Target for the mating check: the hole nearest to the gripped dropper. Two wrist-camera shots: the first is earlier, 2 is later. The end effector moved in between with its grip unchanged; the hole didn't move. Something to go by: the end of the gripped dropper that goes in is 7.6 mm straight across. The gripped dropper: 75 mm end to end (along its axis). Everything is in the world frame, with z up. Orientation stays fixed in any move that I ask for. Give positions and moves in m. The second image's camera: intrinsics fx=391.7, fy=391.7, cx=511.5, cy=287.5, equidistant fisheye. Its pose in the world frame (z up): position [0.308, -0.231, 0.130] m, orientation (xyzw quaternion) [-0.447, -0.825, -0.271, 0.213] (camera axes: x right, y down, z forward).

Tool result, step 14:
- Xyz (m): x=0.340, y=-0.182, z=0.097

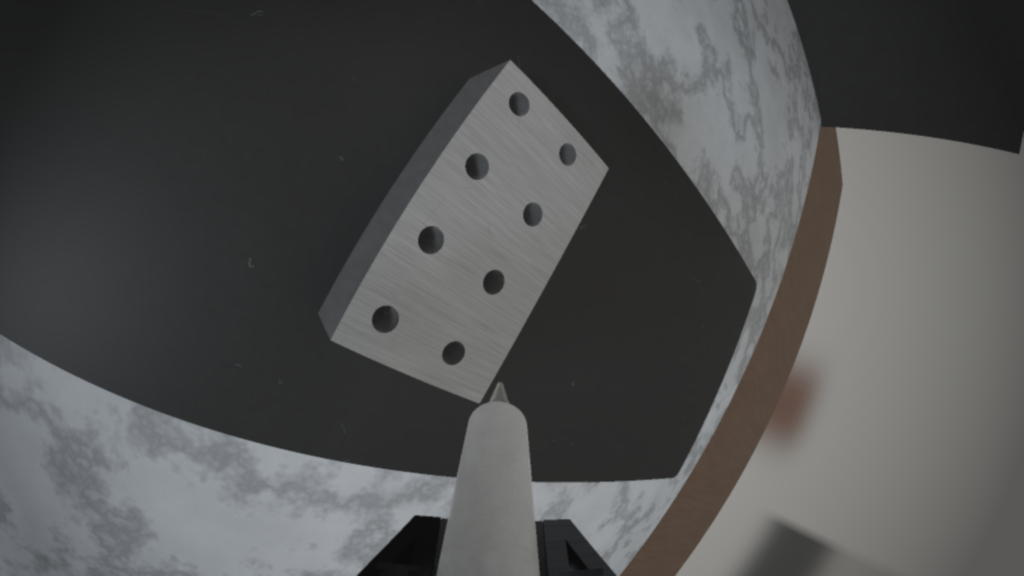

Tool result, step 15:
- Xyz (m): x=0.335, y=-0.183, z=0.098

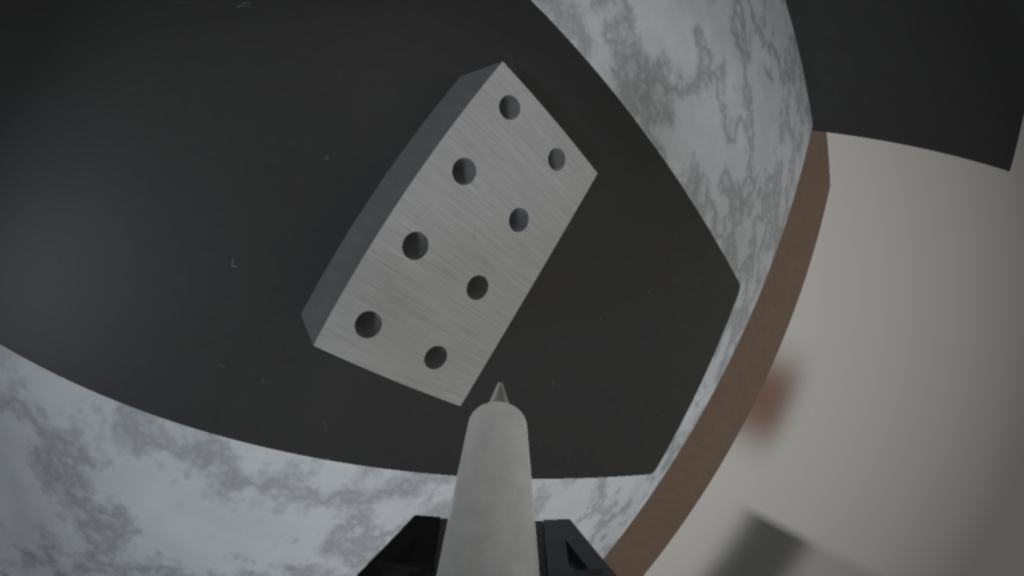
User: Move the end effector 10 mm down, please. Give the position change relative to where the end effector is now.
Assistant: x=0.000, y=0.000, z=-0.010
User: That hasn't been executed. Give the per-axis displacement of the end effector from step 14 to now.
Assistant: x=-0.005, y=-0.001, z=0.001
